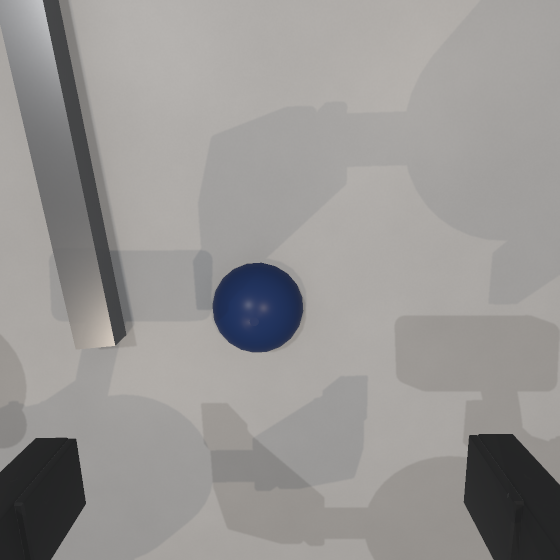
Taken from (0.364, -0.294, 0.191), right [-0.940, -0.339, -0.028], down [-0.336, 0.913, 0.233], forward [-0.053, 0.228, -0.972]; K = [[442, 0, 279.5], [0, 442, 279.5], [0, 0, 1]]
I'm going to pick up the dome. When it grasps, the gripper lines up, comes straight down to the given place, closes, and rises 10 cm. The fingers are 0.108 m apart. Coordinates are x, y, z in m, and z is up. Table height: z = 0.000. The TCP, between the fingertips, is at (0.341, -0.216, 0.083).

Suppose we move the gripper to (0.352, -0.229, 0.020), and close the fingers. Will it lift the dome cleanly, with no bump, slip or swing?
No
